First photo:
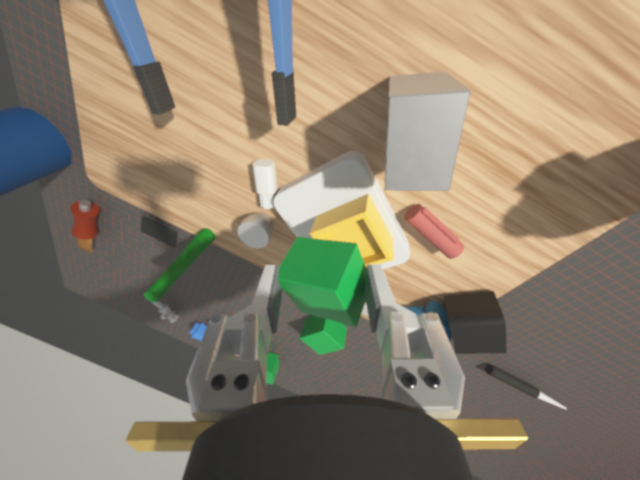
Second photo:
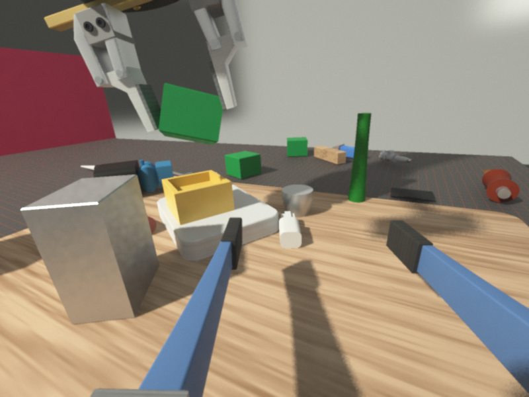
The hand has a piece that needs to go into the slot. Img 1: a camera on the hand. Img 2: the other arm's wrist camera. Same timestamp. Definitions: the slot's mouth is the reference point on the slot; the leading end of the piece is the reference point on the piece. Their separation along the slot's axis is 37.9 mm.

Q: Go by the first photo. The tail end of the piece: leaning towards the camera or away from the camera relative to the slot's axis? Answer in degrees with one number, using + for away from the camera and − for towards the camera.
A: 17
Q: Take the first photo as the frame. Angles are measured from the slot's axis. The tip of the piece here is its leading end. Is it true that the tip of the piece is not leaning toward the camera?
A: No
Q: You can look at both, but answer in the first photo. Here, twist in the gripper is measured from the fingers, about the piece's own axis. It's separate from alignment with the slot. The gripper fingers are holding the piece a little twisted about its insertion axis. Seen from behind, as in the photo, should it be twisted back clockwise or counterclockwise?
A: Clockwise
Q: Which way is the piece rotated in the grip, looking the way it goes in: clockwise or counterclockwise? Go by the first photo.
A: counterclockwise
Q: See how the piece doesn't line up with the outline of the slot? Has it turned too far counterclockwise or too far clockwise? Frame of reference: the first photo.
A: clockwise
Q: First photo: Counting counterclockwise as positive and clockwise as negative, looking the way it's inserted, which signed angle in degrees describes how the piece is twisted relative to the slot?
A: -16°
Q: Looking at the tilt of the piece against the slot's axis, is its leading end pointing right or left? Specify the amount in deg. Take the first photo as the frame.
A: 10° right
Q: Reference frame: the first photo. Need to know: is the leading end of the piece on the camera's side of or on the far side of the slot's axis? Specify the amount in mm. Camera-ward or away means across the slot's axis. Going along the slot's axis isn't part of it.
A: 19.1 mm to the camera's side
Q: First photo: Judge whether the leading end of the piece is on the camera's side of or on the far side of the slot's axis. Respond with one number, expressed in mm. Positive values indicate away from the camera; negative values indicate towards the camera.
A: -19.1
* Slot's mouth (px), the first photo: (351, 247)
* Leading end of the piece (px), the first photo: (335, 259)
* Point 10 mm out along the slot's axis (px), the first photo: (349, 255)
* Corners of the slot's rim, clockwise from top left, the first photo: (316, 236), (363, 218), (386, 258), (341, 271)
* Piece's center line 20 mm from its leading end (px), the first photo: (322, 287)
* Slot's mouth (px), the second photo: (195, 180)
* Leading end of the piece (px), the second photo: (189, 139)
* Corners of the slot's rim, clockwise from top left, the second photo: (167, 179), (208, 171), (225, 181), (178, 191)
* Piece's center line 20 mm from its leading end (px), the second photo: (192, 111)
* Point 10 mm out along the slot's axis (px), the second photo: (193, 169)
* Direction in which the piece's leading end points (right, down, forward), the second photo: [-0.16, 0.98, 0.11]
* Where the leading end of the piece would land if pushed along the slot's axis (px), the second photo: (196, 187)
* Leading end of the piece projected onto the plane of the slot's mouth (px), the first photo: (344, 224)
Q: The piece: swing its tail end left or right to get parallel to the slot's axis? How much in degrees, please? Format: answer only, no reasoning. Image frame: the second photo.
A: 16° left
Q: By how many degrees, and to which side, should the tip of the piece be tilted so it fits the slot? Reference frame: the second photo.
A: 16° to the right
